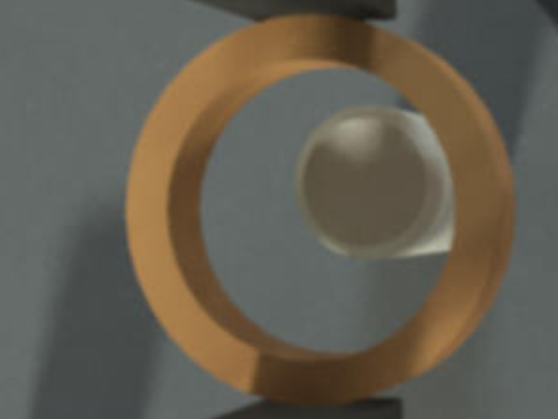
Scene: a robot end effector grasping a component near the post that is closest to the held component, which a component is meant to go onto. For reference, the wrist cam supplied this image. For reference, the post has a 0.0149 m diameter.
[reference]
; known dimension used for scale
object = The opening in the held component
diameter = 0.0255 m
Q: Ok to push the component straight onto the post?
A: Yes. It's lined up and straight, so guide it straight on.
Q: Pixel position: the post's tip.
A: (364, 182)
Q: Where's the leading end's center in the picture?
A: (334, 210)
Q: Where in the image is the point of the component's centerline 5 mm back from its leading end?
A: (316, 210)
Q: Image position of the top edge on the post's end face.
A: (365, 118)
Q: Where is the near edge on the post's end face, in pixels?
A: (426, 183)
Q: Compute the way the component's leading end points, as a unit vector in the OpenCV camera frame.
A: [0.21, -0.01, 0.98]
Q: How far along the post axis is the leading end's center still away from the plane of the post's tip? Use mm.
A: 8.9 mm
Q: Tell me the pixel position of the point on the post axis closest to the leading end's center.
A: (335, 181)
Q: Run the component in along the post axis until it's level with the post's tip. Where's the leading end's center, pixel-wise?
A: (362, 209)
